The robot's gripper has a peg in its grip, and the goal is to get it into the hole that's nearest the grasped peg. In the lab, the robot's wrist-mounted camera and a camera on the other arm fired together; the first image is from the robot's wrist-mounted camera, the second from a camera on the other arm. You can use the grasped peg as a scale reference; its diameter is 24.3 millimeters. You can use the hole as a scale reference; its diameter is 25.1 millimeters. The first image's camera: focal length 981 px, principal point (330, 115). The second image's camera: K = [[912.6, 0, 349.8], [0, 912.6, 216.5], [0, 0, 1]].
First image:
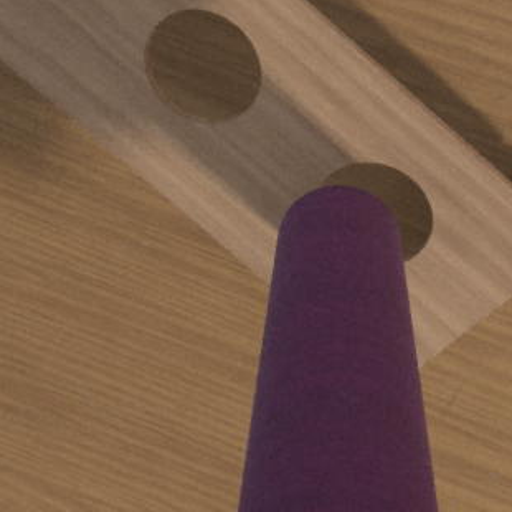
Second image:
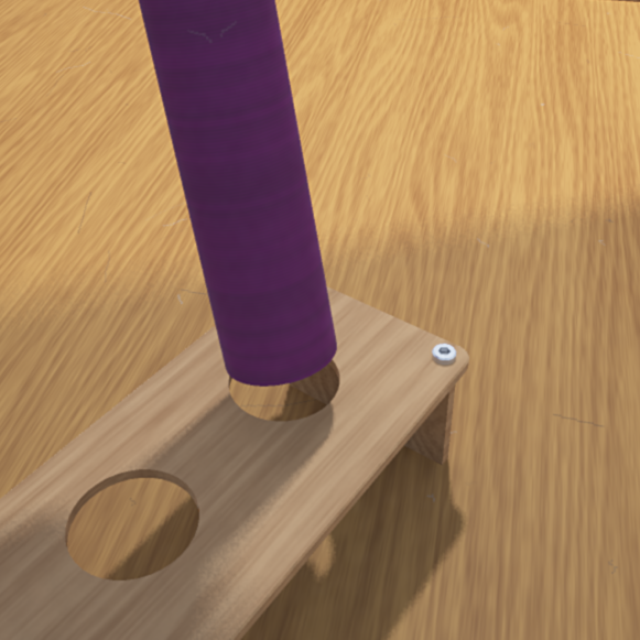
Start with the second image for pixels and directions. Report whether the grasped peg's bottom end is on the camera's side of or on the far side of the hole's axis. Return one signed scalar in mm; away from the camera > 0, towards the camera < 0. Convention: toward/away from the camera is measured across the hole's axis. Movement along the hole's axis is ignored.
-4.5

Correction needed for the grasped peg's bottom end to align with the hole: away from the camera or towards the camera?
away

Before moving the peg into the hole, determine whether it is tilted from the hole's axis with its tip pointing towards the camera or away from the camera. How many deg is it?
towards, 12.7°

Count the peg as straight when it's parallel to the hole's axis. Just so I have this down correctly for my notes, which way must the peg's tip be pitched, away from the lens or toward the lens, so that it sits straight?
Away
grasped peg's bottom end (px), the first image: (338, 242)
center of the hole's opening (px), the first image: (373, 215)
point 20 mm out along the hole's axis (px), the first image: (352, 269)
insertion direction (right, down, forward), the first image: [0.23, -0.42, 0.88]
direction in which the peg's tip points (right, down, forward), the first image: [0.01, -0.30, 0.95]
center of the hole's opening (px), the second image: (284, 379)
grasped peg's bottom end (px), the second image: (281, 354)
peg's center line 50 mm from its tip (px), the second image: (235, 132)
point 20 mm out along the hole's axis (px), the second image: (281, 311)
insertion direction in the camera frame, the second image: [-0.01, 0.82, 0.57]
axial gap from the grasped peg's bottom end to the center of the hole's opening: 12.0 mm
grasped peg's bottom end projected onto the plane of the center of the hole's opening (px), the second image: (283, 394)
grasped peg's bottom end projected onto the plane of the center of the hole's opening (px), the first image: (351, 211)
